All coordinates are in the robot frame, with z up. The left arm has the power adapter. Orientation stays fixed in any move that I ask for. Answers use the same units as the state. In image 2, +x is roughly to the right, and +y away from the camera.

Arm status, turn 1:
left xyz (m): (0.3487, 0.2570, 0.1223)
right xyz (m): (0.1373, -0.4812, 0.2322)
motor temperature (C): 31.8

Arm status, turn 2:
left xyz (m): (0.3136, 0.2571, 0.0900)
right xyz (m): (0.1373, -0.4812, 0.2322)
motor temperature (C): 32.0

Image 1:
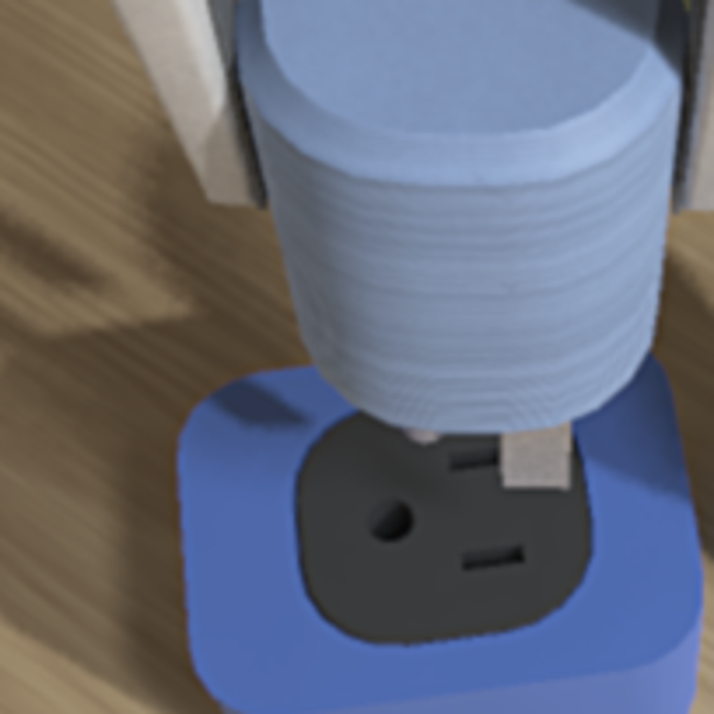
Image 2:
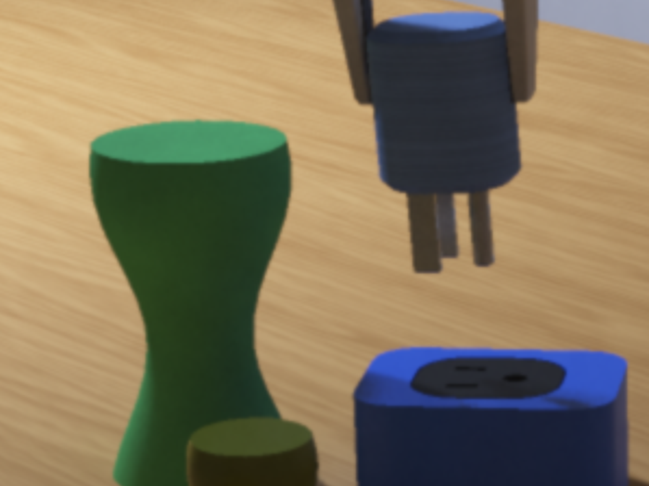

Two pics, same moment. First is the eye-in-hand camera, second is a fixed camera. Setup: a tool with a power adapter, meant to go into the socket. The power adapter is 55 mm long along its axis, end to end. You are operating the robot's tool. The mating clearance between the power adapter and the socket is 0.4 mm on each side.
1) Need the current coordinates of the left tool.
(0.3136, 0.2571, 0.0900)
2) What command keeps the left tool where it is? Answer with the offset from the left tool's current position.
(0.0000, 0.0000, 0.0000)
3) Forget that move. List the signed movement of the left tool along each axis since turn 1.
(-0.0351, 0.0001, -0.0323)
